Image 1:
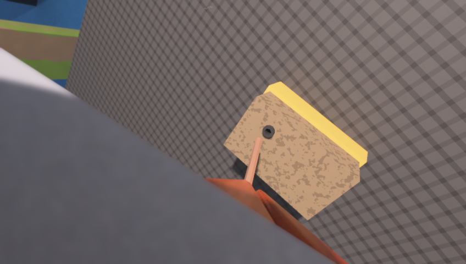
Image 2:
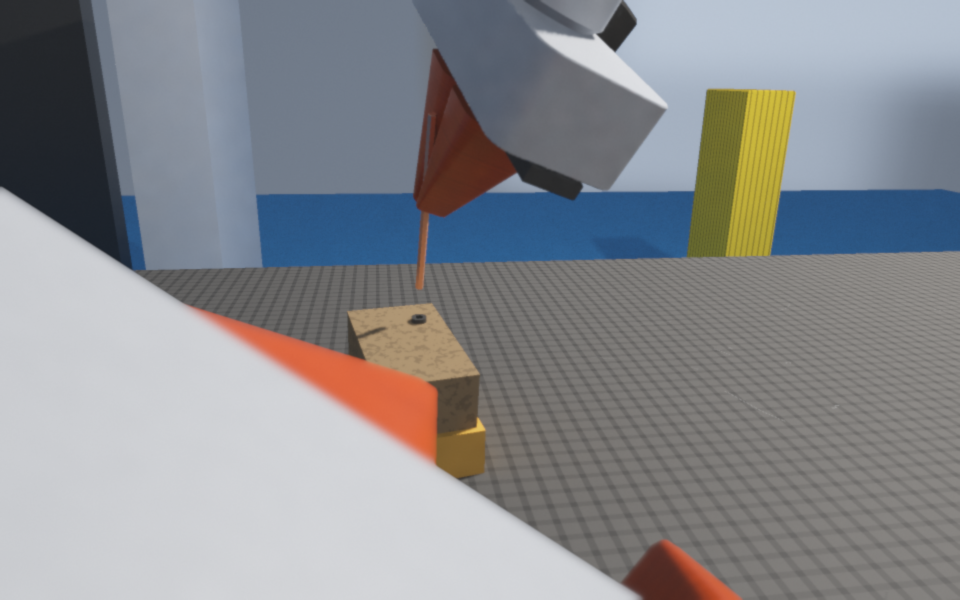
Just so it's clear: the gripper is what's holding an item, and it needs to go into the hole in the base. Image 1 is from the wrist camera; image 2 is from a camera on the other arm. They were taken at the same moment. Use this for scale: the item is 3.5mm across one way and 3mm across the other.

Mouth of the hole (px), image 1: (267, 131)
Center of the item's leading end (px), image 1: (258, 139)
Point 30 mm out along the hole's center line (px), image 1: (246, 150)
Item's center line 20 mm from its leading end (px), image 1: (252, 163)
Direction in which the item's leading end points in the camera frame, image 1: [0.24, -0.49, 0.84]
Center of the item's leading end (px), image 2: (419, 287)
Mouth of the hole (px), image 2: (418, 316)
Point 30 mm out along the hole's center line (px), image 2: (419, 253)
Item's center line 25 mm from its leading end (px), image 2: (422, 241)
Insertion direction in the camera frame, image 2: [-0.05, 0.92, 0.40]
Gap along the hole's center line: 14 mm
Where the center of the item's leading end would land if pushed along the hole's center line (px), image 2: (418, 316)
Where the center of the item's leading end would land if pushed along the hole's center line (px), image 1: (267, 131)
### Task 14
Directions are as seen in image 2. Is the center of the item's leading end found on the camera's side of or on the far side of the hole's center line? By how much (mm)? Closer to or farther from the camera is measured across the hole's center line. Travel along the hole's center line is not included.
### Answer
0 mm
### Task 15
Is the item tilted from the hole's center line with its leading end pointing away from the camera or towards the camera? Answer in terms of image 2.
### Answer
Away
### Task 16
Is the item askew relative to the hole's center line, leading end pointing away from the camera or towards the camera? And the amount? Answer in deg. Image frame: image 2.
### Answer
Away, 18°
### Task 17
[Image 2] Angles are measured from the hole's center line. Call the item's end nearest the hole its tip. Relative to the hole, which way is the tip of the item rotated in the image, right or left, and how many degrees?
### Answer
Left, 3 degrees
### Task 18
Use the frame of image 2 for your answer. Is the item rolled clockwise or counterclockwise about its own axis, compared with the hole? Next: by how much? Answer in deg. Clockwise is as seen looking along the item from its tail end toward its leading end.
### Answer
Unclear from this view: somewhere between 9° clockwise and 30° counterclockwise. I'd look again from closer, or from another side.
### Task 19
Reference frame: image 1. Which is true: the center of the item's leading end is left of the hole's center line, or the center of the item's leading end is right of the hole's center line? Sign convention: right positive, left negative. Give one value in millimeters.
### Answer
0
